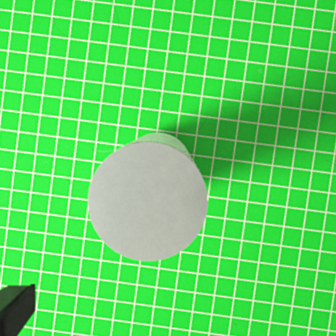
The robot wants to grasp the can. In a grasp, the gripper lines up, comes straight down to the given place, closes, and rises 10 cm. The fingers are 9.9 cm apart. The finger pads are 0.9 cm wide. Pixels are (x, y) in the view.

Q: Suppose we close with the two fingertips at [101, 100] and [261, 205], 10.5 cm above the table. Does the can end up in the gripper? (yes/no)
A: no
